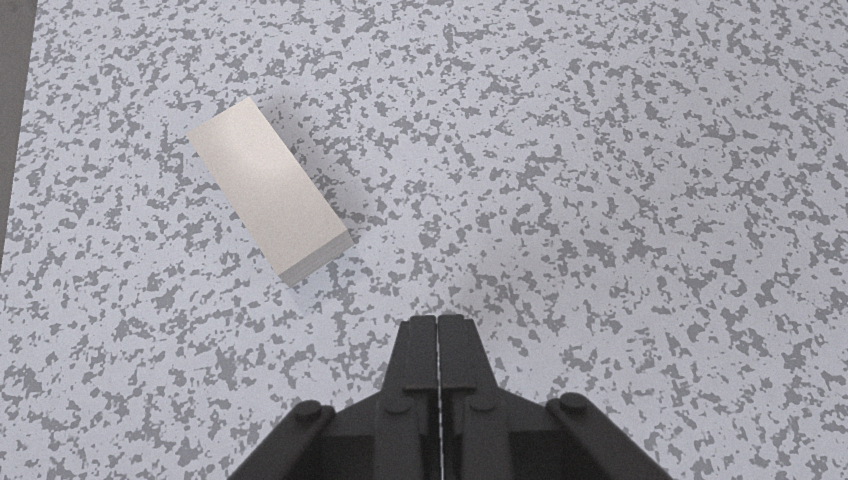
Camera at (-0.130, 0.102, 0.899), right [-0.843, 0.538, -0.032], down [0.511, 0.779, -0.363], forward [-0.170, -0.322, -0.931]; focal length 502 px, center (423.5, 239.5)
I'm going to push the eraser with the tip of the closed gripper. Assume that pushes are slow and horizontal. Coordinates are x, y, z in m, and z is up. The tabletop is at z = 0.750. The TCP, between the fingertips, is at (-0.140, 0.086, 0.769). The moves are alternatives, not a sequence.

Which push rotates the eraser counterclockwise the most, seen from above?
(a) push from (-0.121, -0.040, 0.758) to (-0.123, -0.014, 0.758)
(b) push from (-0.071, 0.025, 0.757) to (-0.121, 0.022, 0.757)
(b)

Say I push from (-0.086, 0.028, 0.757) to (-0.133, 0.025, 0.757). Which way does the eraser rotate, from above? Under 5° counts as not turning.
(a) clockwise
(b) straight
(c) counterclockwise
c

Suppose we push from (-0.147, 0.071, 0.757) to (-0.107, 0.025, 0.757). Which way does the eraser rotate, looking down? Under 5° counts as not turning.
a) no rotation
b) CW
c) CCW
b

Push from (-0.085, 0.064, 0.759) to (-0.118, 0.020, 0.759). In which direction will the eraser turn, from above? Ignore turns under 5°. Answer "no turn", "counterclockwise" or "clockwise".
counterclockwise

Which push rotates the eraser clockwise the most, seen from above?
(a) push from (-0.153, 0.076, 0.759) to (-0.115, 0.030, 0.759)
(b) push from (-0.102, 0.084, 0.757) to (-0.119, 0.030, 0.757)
(a)

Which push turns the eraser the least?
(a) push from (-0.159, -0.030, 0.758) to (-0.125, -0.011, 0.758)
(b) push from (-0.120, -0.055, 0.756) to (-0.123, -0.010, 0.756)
(b)

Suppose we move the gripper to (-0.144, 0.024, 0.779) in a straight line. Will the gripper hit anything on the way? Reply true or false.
false
